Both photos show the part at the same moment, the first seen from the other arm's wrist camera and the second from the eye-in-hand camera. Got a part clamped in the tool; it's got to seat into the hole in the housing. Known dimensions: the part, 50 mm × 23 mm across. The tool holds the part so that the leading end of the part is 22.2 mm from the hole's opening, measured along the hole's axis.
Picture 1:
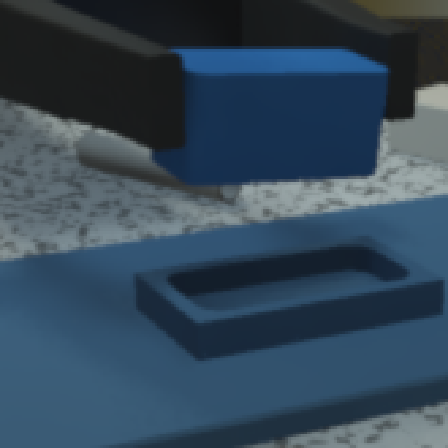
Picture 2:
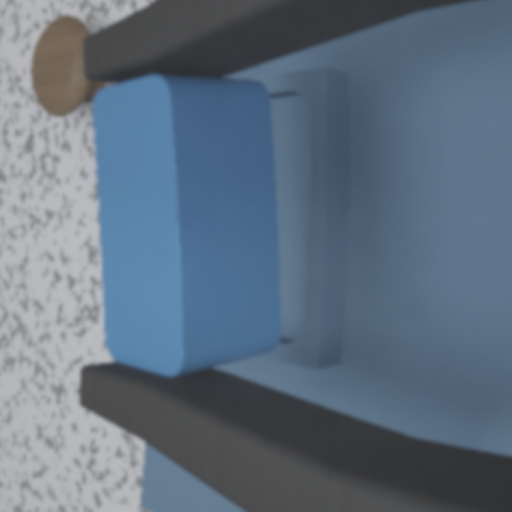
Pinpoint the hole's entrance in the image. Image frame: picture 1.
[289, 275]
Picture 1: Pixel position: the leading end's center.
[265, 167]
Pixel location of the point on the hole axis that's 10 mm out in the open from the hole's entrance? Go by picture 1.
[289, 233]
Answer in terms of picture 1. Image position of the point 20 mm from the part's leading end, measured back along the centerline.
[273, 78]
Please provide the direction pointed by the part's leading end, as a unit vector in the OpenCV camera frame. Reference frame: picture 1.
[-0.11, 0.86, 0.49]
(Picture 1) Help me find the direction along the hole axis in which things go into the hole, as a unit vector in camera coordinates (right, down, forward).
[-0.02, 0.87, 0.50]
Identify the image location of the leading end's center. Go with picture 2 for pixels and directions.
[235, 217]
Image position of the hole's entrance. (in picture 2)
[262, 216]
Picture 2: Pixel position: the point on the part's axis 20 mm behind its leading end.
[153, 225]
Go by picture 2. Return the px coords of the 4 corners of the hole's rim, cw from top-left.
[220, 100], [310, 88], [304, 347], [214, 330]
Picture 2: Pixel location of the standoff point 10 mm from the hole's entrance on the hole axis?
[232, 216]
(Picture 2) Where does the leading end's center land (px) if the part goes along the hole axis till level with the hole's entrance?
[305, 218]
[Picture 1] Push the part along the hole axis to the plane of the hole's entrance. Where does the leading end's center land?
[265, 259]
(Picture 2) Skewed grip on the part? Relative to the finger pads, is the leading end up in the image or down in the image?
up
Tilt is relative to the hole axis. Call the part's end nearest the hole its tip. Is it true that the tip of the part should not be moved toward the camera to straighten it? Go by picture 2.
Yes
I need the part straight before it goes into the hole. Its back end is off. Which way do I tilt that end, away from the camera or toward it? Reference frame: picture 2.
Toward the camera.
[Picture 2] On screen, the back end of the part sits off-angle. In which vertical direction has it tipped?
Down
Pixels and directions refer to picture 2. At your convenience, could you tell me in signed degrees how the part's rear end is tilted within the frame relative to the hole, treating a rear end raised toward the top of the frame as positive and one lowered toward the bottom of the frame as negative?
-4.7°
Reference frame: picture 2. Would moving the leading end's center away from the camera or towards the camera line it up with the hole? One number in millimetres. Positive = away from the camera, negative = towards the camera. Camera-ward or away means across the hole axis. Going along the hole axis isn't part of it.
12.3
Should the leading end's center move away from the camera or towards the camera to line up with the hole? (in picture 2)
away
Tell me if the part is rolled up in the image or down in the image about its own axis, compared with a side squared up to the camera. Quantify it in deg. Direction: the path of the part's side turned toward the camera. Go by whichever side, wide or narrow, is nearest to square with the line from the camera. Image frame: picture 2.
down, 3.9 degrees
